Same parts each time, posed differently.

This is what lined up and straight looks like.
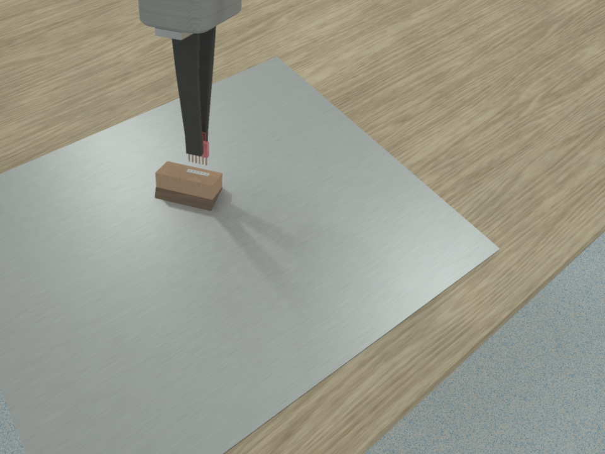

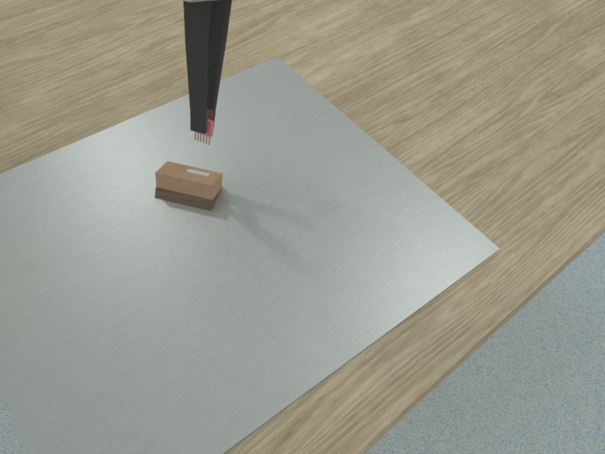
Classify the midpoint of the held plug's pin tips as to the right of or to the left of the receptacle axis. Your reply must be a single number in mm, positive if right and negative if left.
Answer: +4
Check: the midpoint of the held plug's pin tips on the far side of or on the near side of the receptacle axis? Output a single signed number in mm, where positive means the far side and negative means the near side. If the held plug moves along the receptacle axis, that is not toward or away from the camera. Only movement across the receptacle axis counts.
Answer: +11
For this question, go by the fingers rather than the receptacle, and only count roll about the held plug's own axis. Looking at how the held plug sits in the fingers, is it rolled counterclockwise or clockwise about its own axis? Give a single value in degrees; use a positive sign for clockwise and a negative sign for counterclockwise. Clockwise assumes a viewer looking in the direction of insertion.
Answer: +11
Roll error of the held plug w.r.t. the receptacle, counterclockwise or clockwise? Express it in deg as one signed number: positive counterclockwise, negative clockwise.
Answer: -17
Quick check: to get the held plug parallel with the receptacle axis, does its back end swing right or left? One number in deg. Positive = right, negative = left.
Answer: -3
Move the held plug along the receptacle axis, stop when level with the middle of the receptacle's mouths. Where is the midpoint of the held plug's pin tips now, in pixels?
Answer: [202, 166]

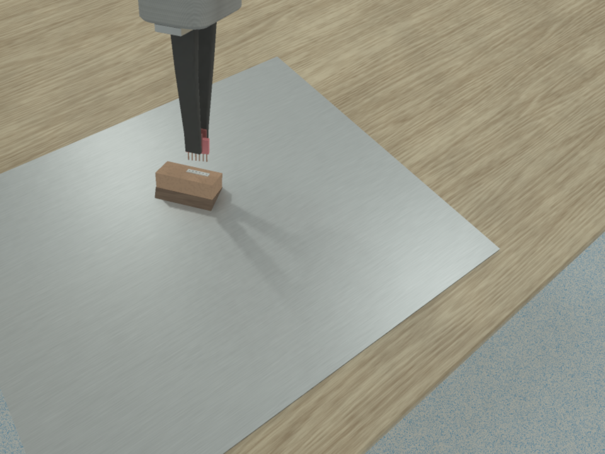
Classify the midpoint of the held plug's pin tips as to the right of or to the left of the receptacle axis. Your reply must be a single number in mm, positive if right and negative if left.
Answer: 0
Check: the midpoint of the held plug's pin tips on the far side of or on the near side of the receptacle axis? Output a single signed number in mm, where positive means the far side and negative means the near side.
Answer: 0
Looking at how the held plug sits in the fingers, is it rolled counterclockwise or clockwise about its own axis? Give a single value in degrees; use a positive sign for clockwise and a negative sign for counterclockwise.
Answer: -13
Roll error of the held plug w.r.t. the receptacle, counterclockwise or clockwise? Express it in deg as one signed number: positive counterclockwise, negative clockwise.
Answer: +13
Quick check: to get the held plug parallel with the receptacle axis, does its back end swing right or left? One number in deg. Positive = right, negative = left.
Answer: 0
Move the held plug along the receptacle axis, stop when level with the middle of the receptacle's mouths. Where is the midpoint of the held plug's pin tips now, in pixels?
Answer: [198, 172]

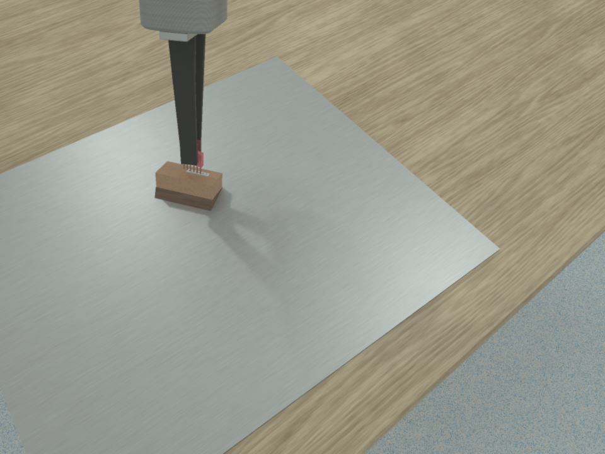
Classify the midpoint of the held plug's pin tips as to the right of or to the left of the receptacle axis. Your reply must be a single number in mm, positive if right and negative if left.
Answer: -5
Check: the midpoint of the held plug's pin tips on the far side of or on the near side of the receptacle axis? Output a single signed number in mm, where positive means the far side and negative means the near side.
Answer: -3
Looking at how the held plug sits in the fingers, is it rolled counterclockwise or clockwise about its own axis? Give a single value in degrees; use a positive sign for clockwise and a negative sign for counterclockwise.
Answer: +15
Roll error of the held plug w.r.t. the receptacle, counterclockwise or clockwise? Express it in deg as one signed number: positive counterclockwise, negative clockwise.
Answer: -4
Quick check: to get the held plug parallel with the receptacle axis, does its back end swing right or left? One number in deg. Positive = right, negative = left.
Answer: 0
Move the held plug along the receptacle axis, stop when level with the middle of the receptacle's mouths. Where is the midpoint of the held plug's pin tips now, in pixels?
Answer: [192, 173]
